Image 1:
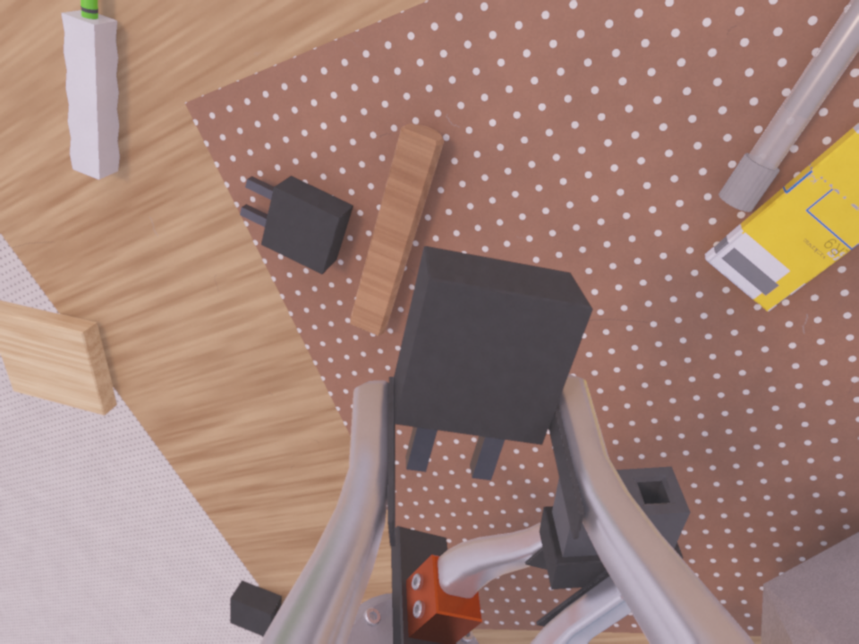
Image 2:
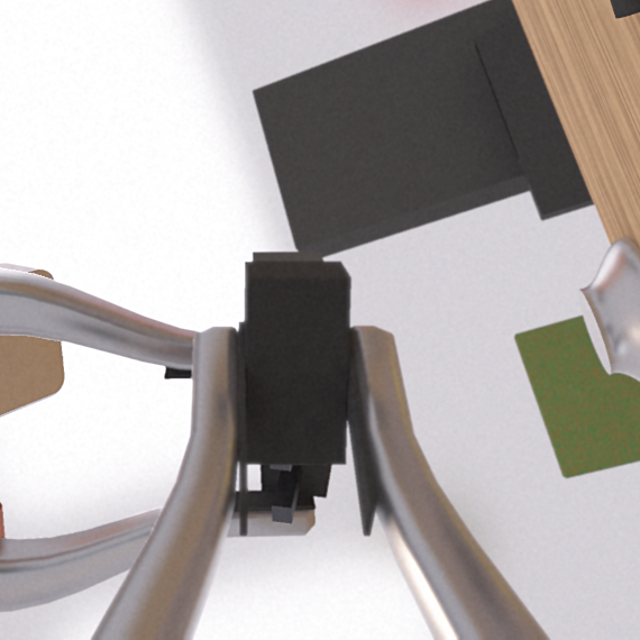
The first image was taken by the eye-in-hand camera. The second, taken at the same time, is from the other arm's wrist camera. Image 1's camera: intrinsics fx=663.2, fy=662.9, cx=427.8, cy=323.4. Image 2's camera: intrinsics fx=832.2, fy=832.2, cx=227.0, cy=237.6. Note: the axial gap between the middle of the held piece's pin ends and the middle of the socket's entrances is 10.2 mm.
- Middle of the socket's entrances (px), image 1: [623, 492]
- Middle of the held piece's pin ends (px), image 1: [448, 468]
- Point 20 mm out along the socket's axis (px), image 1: [644, 424]
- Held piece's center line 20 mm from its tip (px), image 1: [475, 376]
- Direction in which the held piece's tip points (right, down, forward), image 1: [-0.22, 0.87, 0.45]
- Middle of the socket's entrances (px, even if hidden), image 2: [284, 321]
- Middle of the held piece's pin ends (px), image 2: [280, 488]
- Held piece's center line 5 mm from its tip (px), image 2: [285, 470]
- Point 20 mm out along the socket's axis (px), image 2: [277, 290]
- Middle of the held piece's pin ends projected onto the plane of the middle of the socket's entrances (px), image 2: [284, 518]
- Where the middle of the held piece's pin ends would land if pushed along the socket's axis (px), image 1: [447, 500]
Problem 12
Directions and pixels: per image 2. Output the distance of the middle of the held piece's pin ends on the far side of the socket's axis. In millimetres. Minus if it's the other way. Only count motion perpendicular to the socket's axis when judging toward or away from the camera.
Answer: 33.3
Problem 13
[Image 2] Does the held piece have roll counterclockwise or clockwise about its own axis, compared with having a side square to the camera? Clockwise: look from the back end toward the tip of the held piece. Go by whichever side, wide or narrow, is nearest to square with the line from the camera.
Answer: Clockwise
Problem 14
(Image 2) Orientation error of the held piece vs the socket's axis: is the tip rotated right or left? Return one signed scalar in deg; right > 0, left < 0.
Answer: -15
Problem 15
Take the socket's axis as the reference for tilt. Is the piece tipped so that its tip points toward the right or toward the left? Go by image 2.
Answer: Its tip points toward the left.
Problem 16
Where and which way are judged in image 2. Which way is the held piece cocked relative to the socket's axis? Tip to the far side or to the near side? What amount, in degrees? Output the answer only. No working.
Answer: 12 degrees to the far side
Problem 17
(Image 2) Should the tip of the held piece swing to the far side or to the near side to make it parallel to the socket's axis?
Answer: Near side
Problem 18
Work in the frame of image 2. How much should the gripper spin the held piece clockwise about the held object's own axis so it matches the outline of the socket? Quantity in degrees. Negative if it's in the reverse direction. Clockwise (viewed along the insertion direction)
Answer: -1
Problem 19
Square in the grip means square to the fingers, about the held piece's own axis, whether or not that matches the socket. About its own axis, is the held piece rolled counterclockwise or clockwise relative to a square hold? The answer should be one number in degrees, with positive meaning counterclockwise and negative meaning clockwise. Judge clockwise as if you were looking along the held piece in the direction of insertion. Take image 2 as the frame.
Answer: 2
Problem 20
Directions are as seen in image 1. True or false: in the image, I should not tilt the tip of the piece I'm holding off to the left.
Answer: True
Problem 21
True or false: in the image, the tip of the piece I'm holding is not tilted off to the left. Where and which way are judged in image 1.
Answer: False
